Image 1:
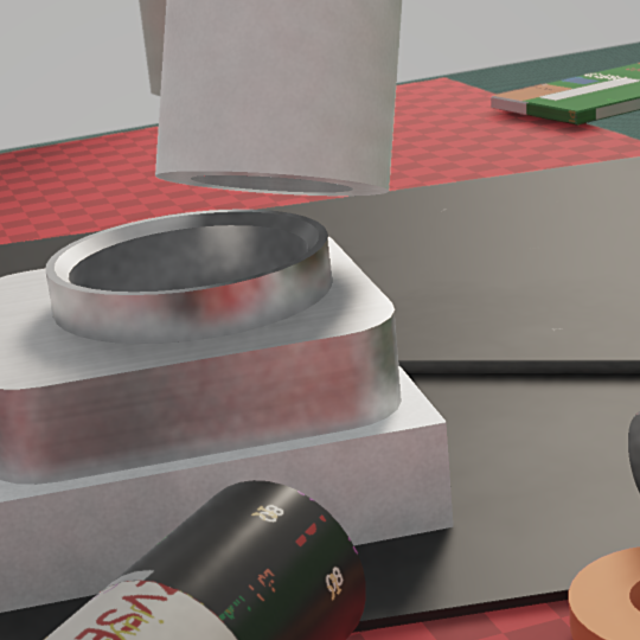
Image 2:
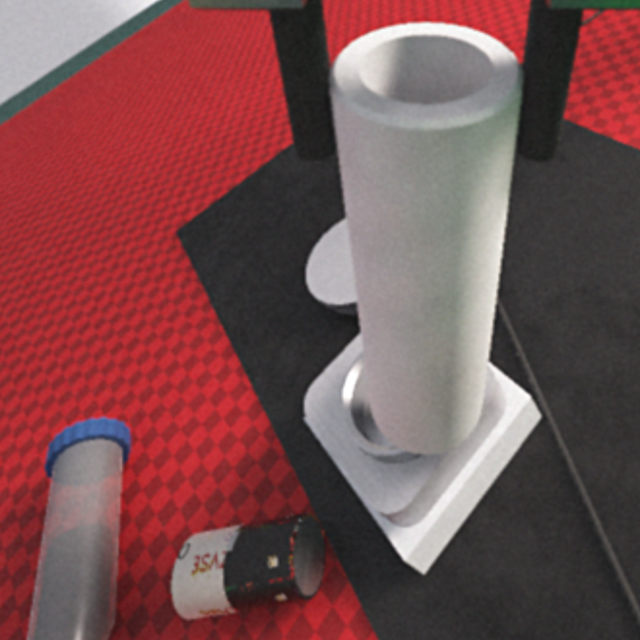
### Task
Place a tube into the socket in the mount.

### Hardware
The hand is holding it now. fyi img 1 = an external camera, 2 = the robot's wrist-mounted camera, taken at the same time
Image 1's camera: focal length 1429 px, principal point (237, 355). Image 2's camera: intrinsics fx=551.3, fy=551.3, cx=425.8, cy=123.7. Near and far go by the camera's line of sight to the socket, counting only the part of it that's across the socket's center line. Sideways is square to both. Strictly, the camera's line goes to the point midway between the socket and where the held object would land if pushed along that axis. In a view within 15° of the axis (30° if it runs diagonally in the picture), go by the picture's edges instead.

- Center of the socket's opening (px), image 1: (186, 248)
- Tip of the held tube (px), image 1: (271, 184)
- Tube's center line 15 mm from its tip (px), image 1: (277, 96)
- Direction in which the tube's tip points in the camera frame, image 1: [-0.07, 1.00, 0.04]
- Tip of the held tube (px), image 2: (426, 393)
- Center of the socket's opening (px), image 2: (396, 386)
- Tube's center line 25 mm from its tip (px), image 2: (426, 355)
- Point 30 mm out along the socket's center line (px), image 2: (362, 347)
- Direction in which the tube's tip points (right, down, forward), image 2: [0.00, 0.80, 0.61]
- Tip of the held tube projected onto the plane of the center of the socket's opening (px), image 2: (433, 402)
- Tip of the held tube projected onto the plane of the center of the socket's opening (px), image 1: (276, 225)
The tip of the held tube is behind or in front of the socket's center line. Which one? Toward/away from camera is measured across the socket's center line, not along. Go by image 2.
In front
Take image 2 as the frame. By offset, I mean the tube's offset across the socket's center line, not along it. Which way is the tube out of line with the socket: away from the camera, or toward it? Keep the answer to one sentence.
It is out of line toward the camera.
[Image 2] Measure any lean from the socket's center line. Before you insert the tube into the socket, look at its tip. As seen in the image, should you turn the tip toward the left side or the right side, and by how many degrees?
The right side, 17 degrees
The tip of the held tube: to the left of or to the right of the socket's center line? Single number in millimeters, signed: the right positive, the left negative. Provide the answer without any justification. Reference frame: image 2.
6.5
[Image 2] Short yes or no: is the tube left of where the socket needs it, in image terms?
No
